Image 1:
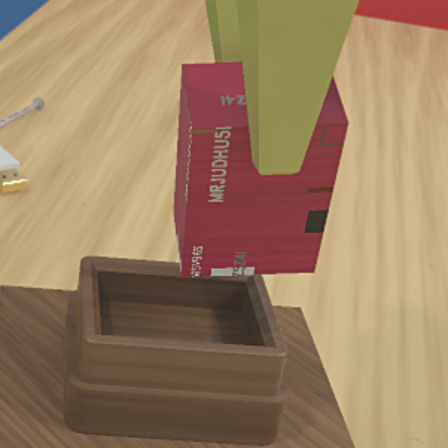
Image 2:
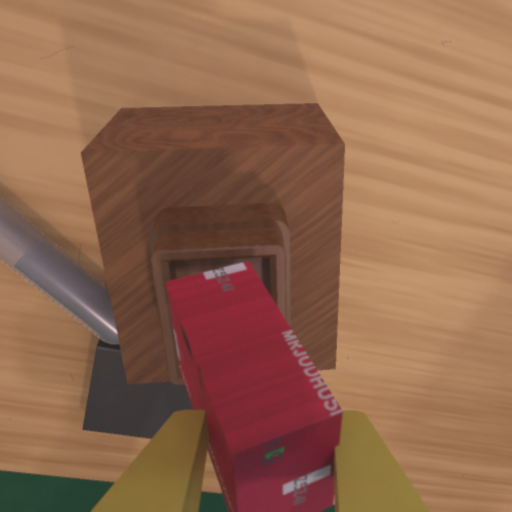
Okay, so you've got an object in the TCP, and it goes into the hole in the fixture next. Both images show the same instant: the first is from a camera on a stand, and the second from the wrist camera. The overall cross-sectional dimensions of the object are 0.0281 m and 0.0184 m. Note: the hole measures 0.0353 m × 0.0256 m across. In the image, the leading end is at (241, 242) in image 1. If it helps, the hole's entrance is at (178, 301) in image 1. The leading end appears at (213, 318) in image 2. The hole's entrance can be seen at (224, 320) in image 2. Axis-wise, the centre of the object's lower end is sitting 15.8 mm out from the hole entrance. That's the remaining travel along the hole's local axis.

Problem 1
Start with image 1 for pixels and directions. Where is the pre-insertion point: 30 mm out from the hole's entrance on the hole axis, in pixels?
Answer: (198, 183)

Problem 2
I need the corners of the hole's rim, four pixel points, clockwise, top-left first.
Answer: (98, 264), (246, 275), (267, 342), (102, 330)

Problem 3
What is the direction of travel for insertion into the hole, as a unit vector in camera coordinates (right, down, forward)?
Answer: [-0.09, 0.90, 0.43]

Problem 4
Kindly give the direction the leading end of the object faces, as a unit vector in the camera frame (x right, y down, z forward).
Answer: [0.04, 0.72, 0.70]

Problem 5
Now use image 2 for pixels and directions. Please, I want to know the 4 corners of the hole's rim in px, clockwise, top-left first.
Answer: (167, 265), (270, 260), (273, 367), (182, 374)

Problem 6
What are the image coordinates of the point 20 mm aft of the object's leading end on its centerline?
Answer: (242, 381)

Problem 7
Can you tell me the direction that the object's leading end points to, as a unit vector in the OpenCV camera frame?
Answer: [-0.42, -0.52, 0.74]

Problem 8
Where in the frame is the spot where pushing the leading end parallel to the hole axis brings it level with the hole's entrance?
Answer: (215, 283)

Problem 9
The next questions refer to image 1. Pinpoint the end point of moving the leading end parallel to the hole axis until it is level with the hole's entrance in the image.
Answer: (229, 301)

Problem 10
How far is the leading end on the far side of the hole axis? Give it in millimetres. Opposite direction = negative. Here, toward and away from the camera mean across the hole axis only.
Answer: 4.1

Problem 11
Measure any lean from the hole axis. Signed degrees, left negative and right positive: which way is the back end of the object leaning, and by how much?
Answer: -3°

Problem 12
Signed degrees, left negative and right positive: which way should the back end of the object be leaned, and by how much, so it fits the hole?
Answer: +3°

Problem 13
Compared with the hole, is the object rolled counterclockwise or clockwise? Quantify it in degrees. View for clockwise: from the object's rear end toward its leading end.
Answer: 1 deg counterclockwise

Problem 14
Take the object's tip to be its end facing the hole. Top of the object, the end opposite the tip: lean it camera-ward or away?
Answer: Away

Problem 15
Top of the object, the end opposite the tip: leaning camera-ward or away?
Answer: Camera-ward

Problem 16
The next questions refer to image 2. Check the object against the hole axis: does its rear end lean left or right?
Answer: right

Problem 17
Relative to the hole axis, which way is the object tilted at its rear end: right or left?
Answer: right
